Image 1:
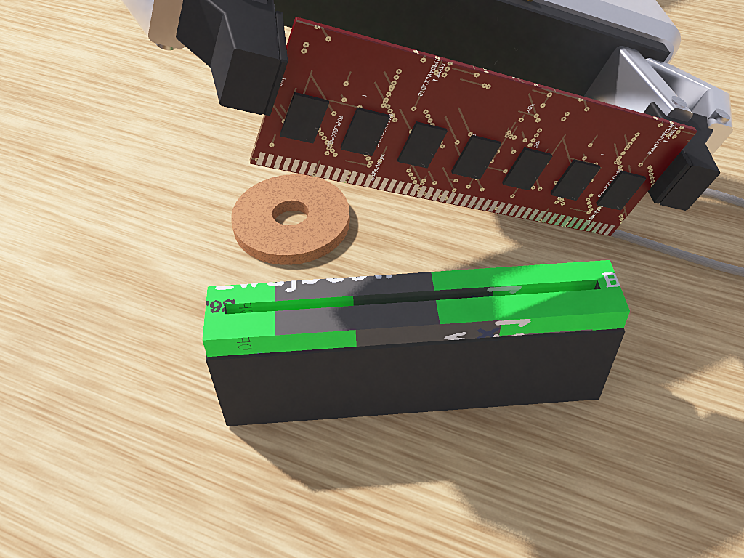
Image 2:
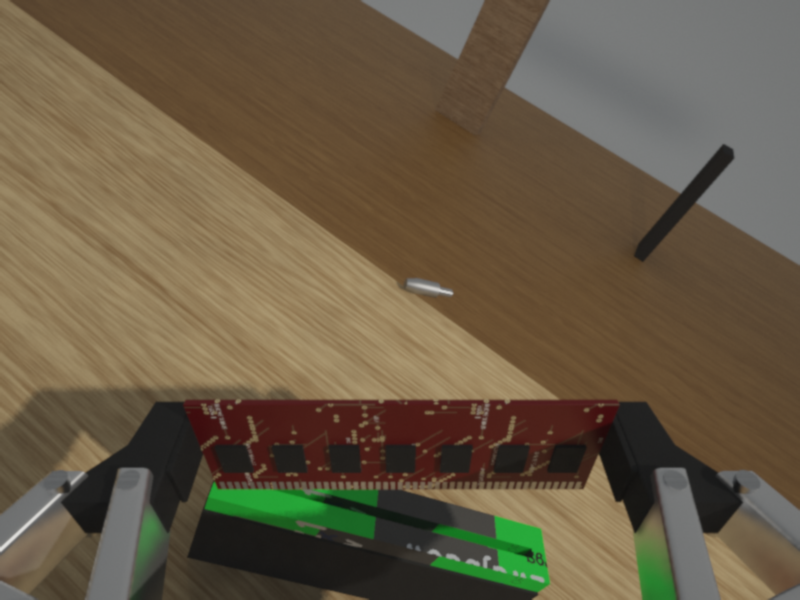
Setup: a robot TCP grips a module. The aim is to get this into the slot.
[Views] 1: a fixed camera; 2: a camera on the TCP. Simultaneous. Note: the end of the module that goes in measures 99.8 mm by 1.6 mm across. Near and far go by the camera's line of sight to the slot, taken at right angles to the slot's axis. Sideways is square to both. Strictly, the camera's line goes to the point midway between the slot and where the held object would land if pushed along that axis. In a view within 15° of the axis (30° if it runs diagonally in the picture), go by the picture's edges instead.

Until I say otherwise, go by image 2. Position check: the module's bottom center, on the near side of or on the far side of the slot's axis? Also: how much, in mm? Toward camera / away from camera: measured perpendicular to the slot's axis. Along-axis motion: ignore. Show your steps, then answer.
Image 2: bottom at (400, 487), slot at (393, 516)
Image 1: bottom at (446, 201), slot at (413, 296)
Let g be the gap along the axis, d the offset away from image 2's camera, and s the offset to the right in image 2
s ≈ -3.6 mm
In image 2 it looks 6.9 mm out along the axis: 0.56 g + 0.83 d + 0.01 s = 6.9
In image 1 it looks 23.9 mm out along the axis: 0.65 g - 0.7 d + 0.3 s = 23.9
Solving: g = 27.5 mm, d = -10.2 mm
Answer: Near side, 10.2 mm

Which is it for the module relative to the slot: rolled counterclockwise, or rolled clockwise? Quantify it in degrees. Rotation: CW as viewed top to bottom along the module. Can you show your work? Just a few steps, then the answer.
Across its bottom, its midline runs from (228, 487) to (572, 487)
Matched to the slot, that would run from (231, 477) to (575, 497)
So it's rolled about 4° counterclockwise
Answer: Counterclockwise, 4°

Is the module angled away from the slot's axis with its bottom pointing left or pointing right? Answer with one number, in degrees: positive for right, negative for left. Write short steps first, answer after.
Bottom at (400, 487)
30 mm back along its center line: (401, 419)
If it were straight, that would be at (447, 426)
The difference has a component of 40.1 px left
At about 4.27 px/mm, that's 40.1 / 4.27 = 9.4 mm
Its top leans asin(9.4 / 30) = 18° that way, so its bottom points right
Answer: +18
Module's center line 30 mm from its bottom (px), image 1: (503, 104)
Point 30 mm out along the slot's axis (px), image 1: (416, 215)
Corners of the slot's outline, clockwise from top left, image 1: (228, 304), (594, 279), (597, 289), (227, 314)
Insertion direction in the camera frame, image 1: [0.02, 0.67, 0.75]
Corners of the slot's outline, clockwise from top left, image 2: (241, 470), (529, 547), (530, 558), (237, 481)
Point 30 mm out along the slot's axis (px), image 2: (432, 469)
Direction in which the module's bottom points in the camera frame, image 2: [0.00, 0.77, 0.63]
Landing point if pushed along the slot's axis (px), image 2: (366, 531)
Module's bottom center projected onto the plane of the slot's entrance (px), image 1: (440, 276)
